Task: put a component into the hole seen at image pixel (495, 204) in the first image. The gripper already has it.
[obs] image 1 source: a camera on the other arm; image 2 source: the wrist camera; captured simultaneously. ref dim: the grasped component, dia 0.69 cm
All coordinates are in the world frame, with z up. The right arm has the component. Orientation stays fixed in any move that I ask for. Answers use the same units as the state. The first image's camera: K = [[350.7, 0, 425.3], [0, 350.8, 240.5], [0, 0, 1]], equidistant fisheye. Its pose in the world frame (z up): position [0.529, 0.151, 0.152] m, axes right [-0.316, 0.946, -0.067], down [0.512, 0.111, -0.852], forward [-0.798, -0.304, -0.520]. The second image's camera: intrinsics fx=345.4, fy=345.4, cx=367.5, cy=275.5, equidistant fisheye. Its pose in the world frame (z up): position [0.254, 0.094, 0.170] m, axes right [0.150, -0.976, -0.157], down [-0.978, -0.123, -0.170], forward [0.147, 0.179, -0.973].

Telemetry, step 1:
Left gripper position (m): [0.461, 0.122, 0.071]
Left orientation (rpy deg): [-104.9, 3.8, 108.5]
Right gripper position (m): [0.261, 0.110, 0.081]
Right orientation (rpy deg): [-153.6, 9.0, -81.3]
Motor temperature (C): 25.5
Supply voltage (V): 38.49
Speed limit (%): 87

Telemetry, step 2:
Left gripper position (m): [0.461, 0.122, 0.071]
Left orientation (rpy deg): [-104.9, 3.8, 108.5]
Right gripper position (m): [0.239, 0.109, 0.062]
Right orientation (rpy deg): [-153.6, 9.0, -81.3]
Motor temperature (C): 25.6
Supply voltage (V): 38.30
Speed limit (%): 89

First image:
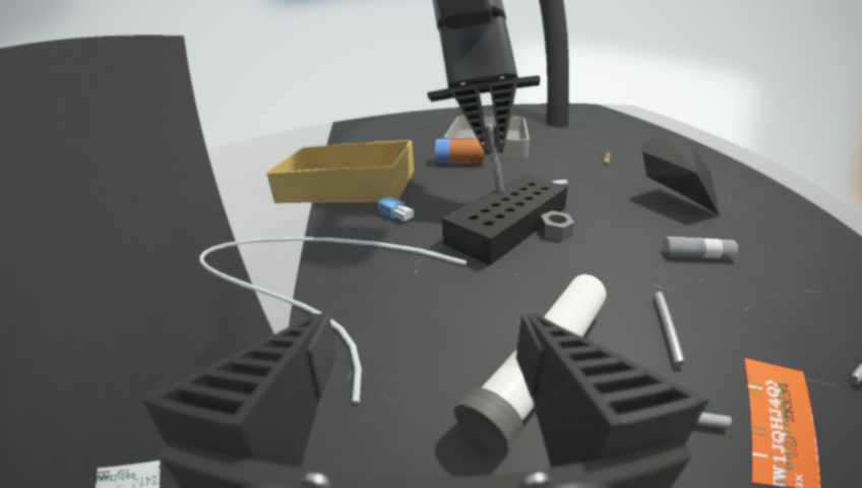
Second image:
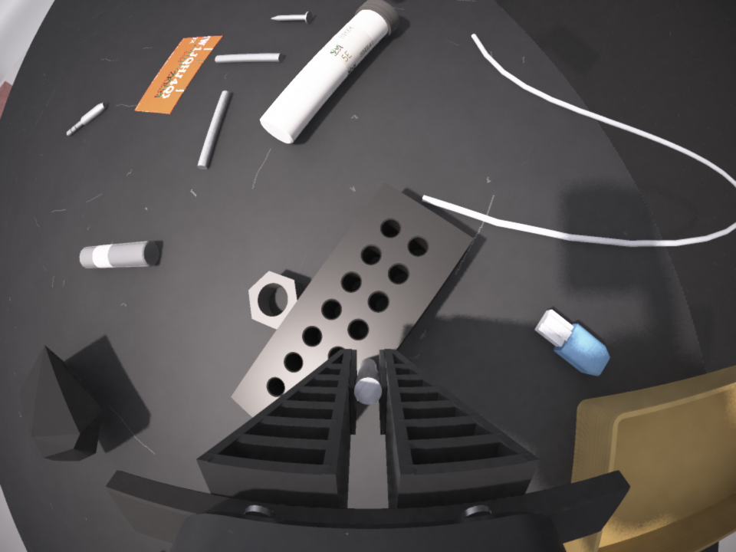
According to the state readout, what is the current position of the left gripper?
[0.461, 0.122, 0.071]
